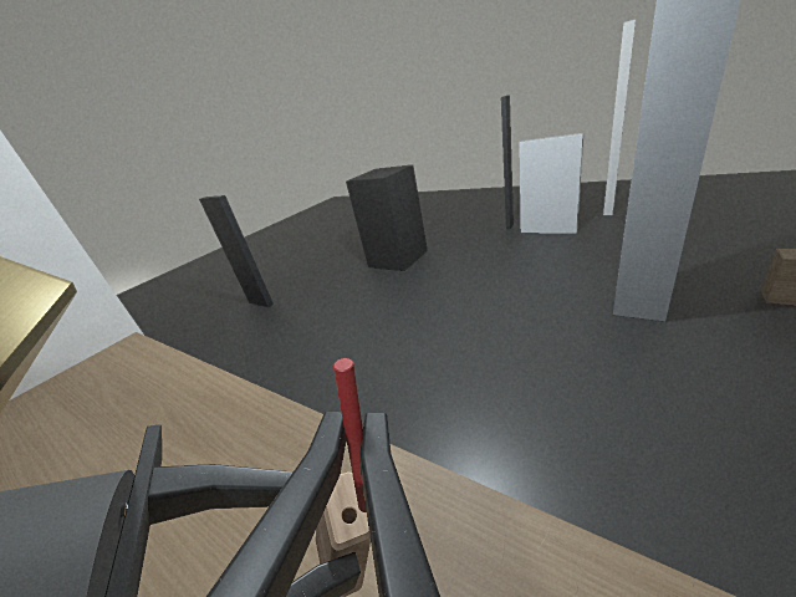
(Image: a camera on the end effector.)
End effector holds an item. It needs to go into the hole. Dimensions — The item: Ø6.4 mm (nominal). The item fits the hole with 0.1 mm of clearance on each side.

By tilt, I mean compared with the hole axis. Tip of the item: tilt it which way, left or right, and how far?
11° to the left
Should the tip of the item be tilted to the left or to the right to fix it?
The tip should be tilted to the left.
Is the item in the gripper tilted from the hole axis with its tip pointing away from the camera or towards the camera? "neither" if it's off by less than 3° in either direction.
neither
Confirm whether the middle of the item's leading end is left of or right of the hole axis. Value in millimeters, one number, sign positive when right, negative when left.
6.4
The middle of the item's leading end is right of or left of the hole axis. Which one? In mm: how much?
right, 6.4 mm
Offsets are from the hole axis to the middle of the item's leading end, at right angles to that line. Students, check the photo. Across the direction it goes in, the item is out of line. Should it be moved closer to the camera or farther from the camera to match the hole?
Farther
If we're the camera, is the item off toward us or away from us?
toward us
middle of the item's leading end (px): [365, 504]
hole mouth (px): [349, 515]
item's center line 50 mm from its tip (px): [352, 420]
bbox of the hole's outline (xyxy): [341, 507, 356, 523]
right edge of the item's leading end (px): [373, 504]
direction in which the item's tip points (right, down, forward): [0.05, 0.89, 0.46]
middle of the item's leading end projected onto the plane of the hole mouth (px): [363, 521]
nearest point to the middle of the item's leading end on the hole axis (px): [351, 498]
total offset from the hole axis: 6.6 mm
